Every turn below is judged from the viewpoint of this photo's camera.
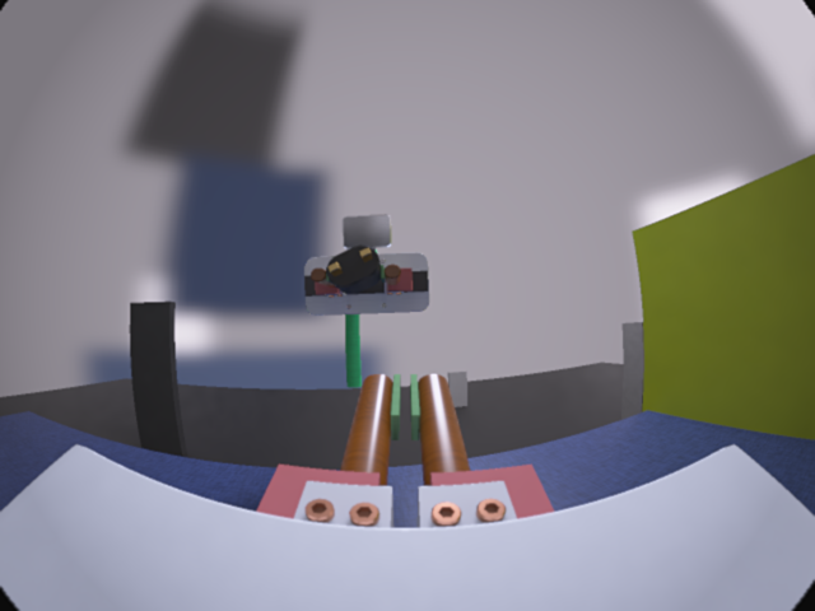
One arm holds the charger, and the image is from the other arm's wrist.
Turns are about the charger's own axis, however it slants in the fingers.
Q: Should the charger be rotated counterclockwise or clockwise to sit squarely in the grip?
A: clockwise
